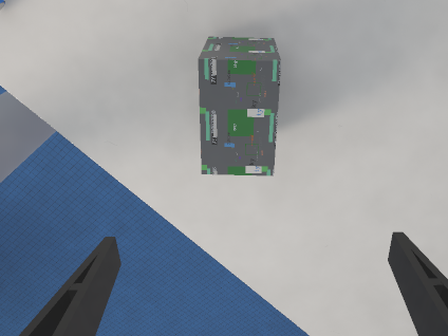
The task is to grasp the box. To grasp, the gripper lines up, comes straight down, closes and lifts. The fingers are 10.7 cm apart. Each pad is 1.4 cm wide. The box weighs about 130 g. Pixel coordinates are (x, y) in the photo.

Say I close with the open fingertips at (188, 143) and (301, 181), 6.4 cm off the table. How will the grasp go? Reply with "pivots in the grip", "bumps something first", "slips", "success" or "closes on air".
slips
